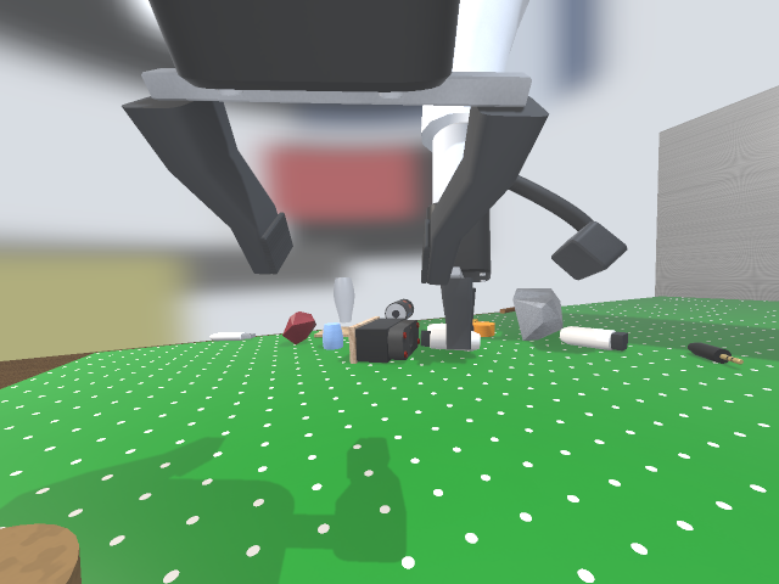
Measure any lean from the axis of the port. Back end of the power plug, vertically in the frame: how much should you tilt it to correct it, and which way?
2.2°, up

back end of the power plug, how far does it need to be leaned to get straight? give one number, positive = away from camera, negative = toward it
-7.8°

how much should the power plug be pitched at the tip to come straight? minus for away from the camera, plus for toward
-7.8°
